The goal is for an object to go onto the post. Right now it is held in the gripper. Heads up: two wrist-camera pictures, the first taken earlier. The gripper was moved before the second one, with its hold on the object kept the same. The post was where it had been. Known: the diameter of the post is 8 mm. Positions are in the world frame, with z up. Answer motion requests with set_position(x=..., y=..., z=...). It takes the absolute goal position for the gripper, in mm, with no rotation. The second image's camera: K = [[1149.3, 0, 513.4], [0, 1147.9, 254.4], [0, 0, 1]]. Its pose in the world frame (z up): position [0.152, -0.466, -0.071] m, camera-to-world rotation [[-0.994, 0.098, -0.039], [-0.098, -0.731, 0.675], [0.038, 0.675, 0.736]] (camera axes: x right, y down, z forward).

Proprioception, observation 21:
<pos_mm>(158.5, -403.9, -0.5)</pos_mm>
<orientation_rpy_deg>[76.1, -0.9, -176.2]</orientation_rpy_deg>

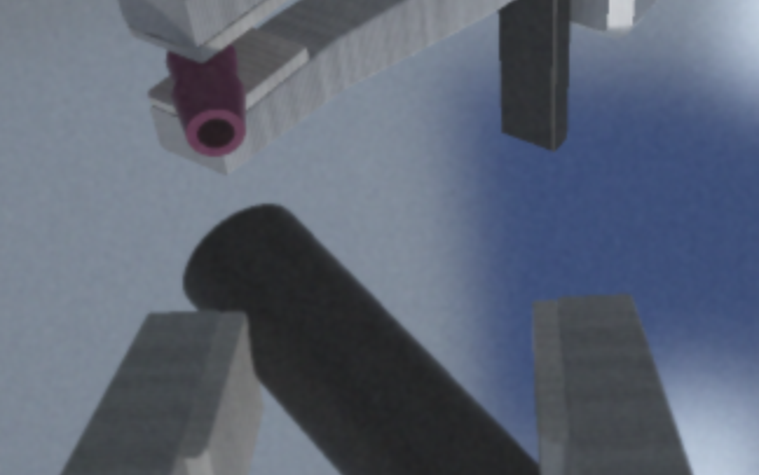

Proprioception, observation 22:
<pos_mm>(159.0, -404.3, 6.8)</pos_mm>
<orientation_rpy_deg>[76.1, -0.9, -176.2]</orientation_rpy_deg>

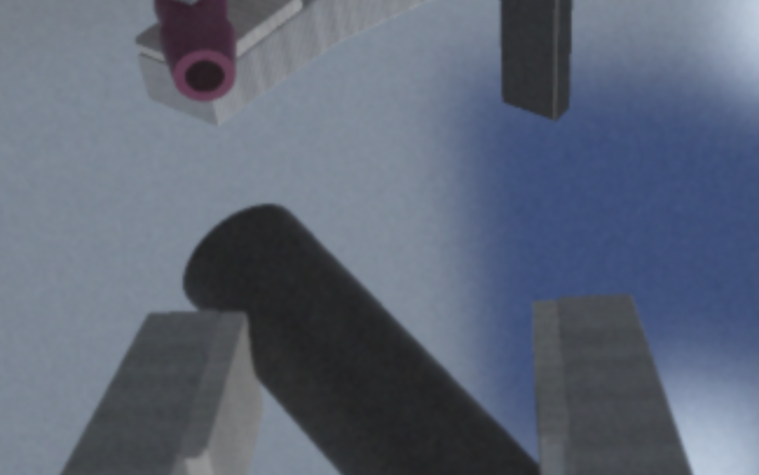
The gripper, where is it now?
(159.0, -404.3, 6.8)
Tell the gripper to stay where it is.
set_position(x=159.0, y=-404.3, z=6.8)
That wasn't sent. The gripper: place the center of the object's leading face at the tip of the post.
set_position(x=163.2, y=-382.1, z=3.2)
